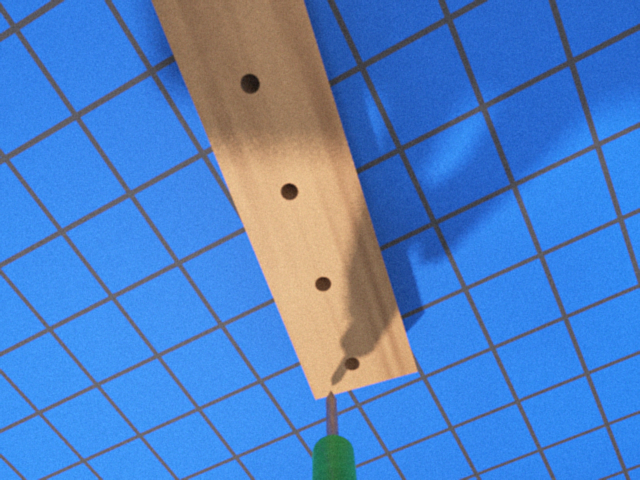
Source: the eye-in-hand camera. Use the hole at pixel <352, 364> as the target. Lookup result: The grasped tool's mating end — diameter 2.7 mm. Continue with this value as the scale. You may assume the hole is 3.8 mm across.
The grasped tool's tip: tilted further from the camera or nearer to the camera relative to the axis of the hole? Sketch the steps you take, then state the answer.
If it were straight, the grasped tool would be seen about 39° from end-on
It's seen about 31° from end-on
Its back end leans 39 - 31 = 8° nearer to the camera, so its tip points further from the camera
=> further
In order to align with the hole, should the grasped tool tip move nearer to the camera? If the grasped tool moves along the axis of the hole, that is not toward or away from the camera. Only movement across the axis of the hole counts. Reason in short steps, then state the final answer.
Tip at (330,391), hole at (352,364)
Gap along the axis ≈ 1.4 mm
Pushed straight in, it lands at (330,387)
Its miss has a component of 21.7 px further from the camera
Scale that way ≈ 3.38 px/mm
Offset = 21.7 / 3.38 = 6.4 mm
=> yes
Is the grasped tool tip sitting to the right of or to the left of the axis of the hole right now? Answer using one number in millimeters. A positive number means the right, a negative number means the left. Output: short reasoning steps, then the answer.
Tip at (330,391), hole at (352,364)
Gap along the axis ≈ 1.4 mm
Pushed straight in, it lands at (330,387)
Its miss has a component of 23.4 px to the left
Scale that way ≈ 4.08 px/mm
Offset = 23.4 / 4.08 = 5.7 mm
=> -5.7
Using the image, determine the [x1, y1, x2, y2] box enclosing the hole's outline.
[344, 357, 359, 370]
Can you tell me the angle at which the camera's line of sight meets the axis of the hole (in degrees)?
36°
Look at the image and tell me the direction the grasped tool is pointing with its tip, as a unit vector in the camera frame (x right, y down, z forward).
[0.00, -0.23, 0.97]
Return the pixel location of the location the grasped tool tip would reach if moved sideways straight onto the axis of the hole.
(352,367)
